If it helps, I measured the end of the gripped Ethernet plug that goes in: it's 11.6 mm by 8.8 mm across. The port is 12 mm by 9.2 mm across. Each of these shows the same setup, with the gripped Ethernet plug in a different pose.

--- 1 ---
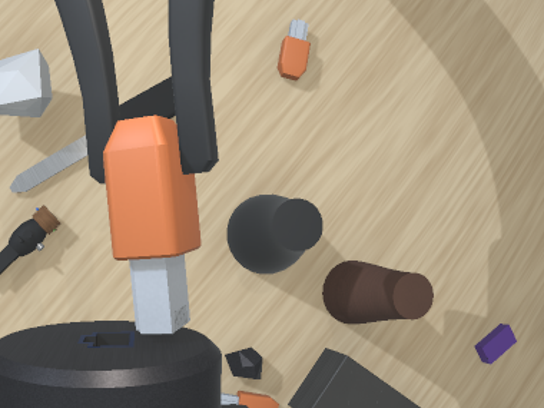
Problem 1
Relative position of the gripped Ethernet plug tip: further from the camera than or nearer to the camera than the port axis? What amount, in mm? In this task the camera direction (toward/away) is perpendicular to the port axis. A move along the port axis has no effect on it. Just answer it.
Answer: 0 mm
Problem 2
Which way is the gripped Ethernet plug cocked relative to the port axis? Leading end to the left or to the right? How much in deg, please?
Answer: Right, 5°
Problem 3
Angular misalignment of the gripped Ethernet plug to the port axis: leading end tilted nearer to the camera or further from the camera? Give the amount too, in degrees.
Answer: 0°
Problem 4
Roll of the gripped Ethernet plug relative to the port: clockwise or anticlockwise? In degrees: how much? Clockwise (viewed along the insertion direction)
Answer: Clockwise, 22°
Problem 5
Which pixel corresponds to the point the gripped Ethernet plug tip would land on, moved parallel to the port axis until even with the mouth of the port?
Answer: (166, 339)
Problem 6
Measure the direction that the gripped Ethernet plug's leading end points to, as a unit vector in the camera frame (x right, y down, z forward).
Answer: [0.10, 0.99, 0.06]

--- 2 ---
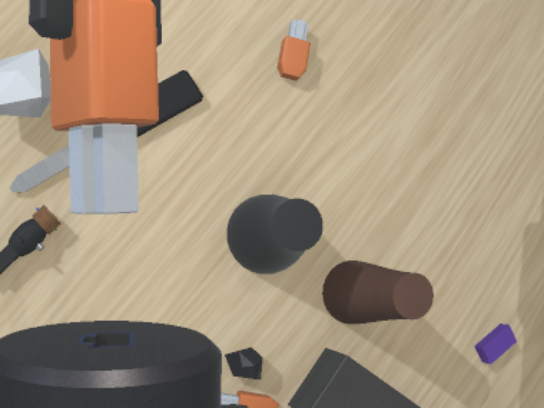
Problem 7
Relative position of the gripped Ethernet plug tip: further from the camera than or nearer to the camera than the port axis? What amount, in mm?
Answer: Nearer, 13 mm
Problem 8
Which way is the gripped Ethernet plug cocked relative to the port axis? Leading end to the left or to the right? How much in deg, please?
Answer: Right, 1°
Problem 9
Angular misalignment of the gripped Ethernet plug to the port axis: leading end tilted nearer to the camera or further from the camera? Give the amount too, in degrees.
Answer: Further, 2°
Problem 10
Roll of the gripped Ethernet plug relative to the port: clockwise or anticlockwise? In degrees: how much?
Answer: Anticlockwise, 32°
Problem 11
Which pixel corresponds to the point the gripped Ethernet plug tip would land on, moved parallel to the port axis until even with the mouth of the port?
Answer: (108, 356)
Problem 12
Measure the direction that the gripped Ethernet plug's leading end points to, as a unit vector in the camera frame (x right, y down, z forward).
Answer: [0.02, 0.99, 0.10]

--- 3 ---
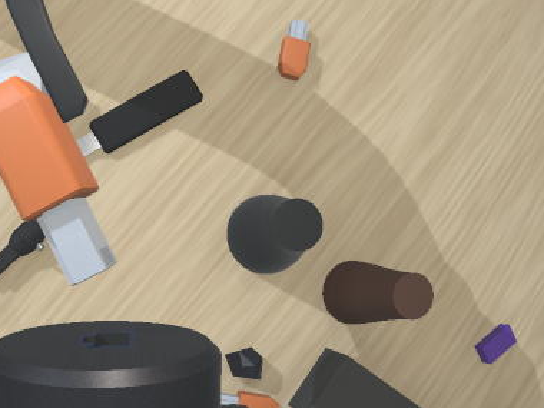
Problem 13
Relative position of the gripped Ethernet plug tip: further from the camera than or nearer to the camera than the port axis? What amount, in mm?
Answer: Nearer, 1 mm
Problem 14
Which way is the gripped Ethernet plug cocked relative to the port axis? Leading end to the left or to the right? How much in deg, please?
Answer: Right, 26°
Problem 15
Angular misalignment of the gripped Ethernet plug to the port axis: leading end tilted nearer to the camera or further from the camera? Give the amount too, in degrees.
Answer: Nearer, 4°
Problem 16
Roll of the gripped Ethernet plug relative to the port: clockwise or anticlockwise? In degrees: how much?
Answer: Clockwise, 9°
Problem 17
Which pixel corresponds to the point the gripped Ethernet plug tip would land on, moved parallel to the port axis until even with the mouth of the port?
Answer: (99, 340)
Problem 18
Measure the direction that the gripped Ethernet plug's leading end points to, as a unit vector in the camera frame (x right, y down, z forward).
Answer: [0.45, 0.89, 0.02]

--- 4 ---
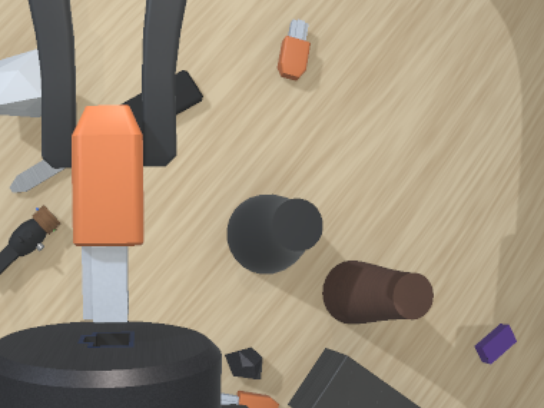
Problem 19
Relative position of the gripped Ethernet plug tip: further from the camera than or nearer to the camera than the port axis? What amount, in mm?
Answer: 0 mm
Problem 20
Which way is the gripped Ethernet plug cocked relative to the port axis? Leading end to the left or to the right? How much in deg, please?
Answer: 0°
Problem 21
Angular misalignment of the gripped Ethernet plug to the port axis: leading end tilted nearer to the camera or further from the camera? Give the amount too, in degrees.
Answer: 0°
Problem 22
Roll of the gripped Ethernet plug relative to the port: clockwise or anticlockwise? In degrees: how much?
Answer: 0°
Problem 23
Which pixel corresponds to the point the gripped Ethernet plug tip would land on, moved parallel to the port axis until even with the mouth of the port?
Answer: (112, 339)
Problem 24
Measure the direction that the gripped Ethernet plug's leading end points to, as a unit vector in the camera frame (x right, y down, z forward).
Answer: [0.01, 1.00, 0.06]

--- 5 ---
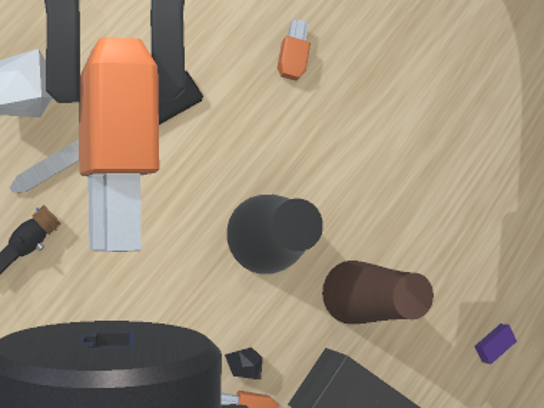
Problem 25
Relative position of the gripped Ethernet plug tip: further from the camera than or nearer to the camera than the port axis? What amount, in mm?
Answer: Further, 1 mm
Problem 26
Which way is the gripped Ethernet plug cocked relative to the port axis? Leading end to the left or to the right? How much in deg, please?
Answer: 0°
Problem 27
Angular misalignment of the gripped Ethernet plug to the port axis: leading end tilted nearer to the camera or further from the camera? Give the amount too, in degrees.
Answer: 0°
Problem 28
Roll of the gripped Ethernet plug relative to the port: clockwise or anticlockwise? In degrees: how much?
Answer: Anticlockwise, 14°
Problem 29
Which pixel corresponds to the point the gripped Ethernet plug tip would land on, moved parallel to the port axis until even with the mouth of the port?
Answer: (120, 338)
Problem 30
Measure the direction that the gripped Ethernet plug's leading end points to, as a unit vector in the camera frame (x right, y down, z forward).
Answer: [0.01, 1.00, 0.06]

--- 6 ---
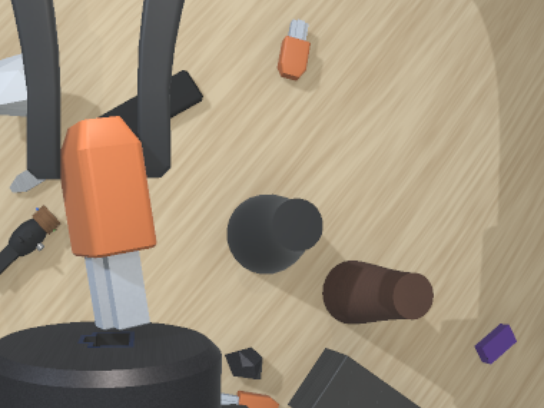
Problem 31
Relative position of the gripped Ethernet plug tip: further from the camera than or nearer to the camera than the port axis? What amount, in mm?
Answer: Further, 3 mm
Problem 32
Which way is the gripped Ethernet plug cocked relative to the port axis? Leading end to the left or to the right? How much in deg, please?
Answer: Right, 8°
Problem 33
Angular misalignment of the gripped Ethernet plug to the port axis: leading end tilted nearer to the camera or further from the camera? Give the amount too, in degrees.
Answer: 0°
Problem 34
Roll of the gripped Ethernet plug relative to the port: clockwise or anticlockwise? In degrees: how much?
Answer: Anticlockwise, 22°
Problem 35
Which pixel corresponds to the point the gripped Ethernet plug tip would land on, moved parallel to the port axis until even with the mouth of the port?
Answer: (125, 335)
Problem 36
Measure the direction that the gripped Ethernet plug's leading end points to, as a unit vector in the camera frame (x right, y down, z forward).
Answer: [0.15, 0.99, 0.07]

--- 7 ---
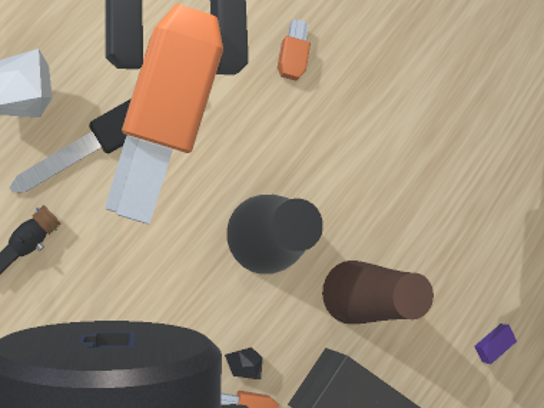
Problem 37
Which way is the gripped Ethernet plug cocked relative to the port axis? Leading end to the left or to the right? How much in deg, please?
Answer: Left, 18°
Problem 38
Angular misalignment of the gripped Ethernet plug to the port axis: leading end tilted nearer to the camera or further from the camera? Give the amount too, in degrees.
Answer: Further, 7°
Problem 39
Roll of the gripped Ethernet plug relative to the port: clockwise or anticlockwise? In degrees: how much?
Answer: Anticlockwise, 4°
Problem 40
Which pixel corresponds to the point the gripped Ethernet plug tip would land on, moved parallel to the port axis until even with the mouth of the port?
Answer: (133, 339)
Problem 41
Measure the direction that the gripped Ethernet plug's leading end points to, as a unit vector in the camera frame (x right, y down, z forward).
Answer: [-0.29, 0.94, 0.17]

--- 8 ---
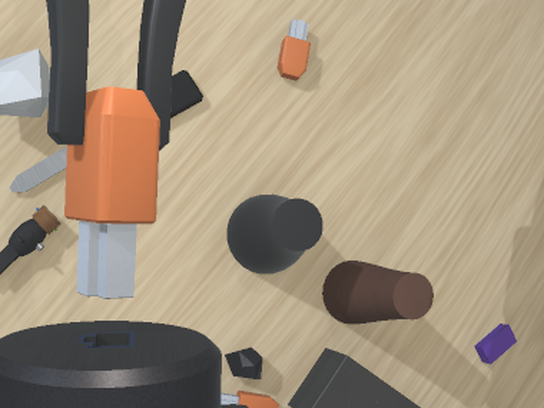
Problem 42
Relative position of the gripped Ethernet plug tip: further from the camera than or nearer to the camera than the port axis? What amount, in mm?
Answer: Further, 4 mm
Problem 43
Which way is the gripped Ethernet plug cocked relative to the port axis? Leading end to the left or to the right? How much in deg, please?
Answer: Left, 3°
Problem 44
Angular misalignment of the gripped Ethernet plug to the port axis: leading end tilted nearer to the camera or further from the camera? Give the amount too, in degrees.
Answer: Further, 1°
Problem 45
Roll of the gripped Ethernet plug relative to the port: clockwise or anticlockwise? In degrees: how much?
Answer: Anticlockwise, 31°
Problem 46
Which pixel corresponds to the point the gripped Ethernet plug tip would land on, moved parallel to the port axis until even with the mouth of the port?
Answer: (106, 335)
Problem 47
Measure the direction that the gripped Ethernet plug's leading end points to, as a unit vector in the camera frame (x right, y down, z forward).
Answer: [-0.04, 1.00, 0.08]
